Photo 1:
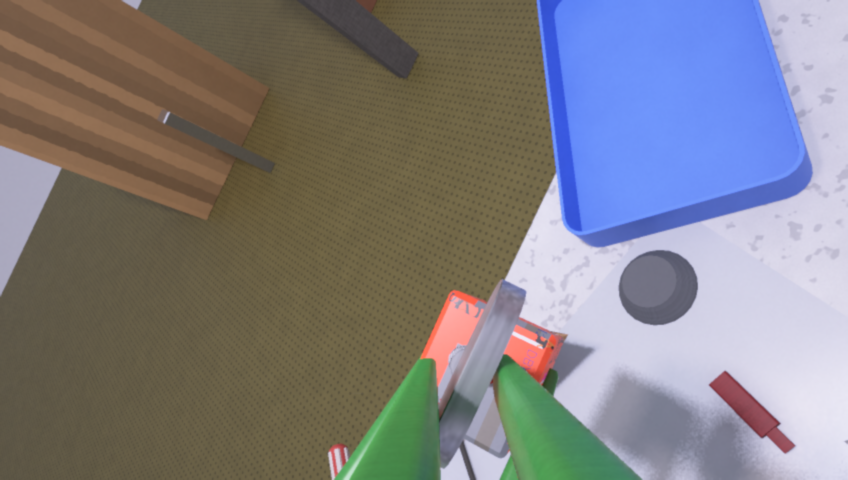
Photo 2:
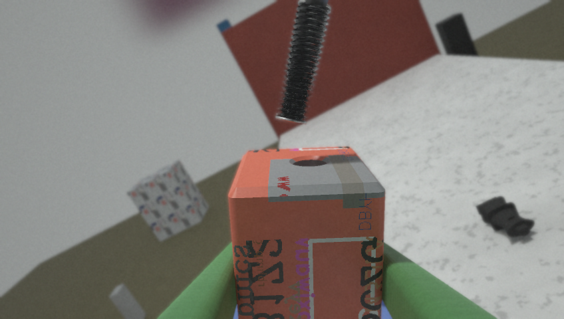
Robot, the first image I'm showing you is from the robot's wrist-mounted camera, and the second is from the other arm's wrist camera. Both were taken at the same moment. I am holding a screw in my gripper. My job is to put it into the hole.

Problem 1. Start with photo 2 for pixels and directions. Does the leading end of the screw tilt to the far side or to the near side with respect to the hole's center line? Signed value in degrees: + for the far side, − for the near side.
-7

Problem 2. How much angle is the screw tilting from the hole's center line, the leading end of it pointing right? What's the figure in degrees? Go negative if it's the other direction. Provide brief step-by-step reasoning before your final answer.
Leading end at x=290, y=121
30 mm back along its center line: x=312, y=17
If it were straight, that would be at x=287, y=13
The difference has a component of 24.9 px right
At about 3.58 px/mm, that's 24.9 / 3.58 = 7.0 mm
Its rear end leans asin(7.0 / 30) = 13° that way, so its leading end points left
Answer: -13

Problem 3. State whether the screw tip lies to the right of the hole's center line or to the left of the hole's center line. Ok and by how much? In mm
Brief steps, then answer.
Leading end at x=290, y=121, hole at x=309, y=160
Gap along the axis ≈ 12.2 mm
Pushed straight in, it lands at x=292, y=161
Its miss has a component of 17.5 px left
Scale that way ≈ 3.3 px/mm
Offset = 17.5 / 3.3 = 5.3 mm
Answer: Left, 5.3 mm
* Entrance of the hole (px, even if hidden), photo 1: x=485, y=368
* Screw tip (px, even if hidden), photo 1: x=463, y=361
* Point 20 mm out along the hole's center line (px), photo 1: x=473, y=371
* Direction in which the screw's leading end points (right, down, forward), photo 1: [0.03, 0.16, 0.99]
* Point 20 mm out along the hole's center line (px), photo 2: x=308, y=94
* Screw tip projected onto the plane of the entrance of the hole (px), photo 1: x=471, y=359

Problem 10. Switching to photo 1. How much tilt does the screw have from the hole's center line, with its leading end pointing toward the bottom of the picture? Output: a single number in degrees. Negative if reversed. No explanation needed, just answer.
0

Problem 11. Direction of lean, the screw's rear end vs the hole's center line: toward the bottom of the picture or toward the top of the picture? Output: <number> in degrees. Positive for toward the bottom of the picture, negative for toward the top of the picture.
0
